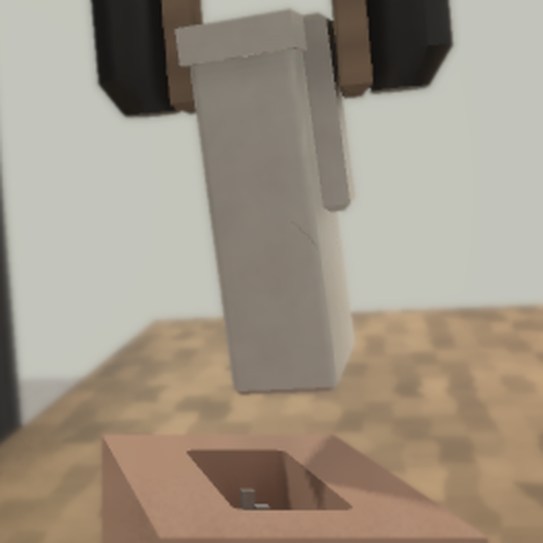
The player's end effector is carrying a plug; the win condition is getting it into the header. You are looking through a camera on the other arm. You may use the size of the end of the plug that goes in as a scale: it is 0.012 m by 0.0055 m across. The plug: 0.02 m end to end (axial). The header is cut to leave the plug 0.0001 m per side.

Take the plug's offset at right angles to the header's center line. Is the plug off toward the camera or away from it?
away
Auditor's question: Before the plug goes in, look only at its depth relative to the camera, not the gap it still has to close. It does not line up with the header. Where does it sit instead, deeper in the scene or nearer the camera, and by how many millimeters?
Deeper in the scene, 7.1 mm
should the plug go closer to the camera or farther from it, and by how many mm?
closer to the camera, 7.1 mm
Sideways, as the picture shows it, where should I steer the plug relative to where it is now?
Further left
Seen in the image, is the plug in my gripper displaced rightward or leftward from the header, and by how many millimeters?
Rightward, 1.9 mm
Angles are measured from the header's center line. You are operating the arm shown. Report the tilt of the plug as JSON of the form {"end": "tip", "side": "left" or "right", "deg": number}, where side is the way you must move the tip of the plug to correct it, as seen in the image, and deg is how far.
{"end": "tip", "side": "left", "deg": 7}
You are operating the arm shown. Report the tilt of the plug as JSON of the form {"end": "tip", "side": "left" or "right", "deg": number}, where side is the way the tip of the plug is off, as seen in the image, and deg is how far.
{"end": "tip", "side": "right", "deg": 7}
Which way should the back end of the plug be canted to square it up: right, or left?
It should be canted right.
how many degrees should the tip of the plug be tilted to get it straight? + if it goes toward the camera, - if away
+3°
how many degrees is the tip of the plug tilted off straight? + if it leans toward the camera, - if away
-3°
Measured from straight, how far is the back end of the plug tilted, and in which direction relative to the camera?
3°, toward the camera
